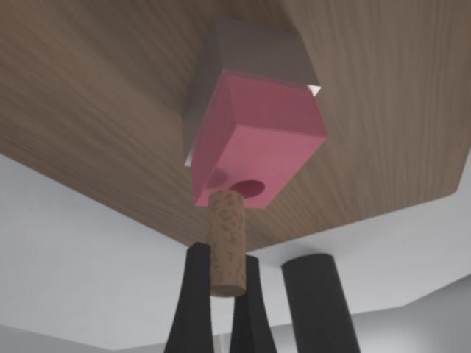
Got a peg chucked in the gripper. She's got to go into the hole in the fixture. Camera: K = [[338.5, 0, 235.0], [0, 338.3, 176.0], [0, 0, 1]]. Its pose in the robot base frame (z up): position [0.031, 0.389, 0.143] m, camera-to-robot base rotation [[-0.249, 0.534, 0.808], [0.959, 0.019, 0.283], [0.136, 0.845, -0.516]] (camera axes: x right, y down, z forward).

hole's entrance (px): x=246, y=189
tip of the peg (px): x=226, y=199
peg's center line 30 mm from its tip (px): x=224, y=272
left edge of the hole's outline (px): x=227, y=192
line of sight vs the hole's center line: 61°
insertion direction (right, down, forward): [-0.14, -0.85, 0.52]
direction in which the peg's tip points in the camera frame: [0.00, -0.81, 0.59]

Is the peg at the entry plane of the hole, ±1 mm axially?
no
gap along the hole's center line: 6.2 mm
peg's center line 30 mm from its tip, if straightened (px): x=236, y=273
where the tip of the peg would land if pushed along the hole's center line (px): x=224, y=186

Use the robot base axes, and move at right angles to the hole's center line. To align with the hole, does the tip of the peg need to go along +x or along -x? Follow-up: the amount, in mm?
+x, 2.4 mm

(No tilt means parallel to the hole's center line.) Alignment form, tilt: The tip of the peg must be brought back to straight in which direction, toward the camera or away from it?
The tip must be brought back 5° toward the camera.

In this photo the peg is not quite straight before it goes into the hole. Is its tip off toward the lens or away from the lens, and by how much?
Away from the lens, 5°

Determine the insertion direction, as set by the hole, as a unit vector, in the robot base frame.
[0.00, 0.00, -1.00]

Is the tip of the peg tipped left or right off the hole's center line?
right

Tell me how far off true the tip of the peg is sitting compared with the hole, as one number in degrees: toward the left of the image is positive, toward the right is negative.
-7°

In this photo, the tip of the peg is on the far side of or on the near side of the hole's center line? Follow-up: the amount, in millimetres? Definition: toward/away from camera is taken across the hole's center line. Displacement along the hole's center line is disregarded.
near side, 5.6 mm

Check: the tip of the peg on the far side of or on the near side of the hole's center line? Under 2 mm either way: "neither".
near side

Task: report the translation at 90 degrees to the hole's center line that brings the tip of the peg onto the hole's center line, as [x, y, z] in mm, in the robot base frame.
[2.4, 10.3, 0.0]

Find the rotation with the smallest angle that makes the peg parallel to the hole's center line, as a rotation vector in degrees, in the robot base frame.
[-9, 2, 0]

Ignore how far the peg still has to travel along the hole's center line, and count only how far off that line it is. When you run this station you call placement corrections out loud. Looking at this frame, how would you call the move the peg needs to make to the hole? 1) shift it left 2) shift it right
2
